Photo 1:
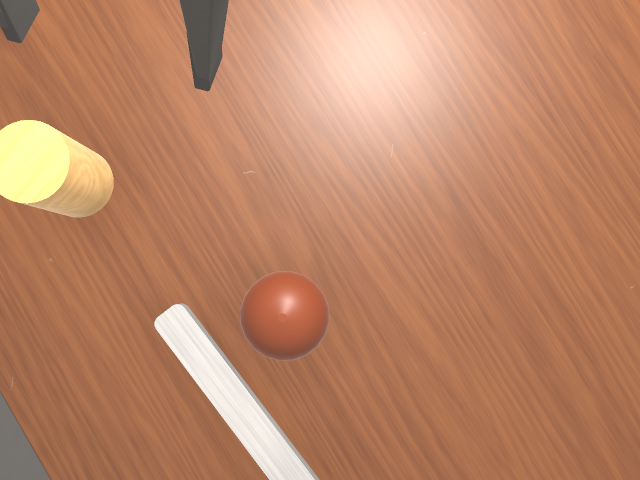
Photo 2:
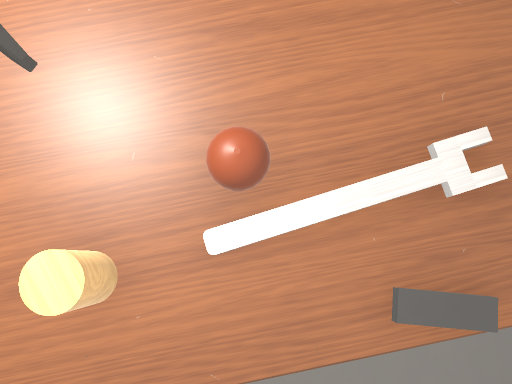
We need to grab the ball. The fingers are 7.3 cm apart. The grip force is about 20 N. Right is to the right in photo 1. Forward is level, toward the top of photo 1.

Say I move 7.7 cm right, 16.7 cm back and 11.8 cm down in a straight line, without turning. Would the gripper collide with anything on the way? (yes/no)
no
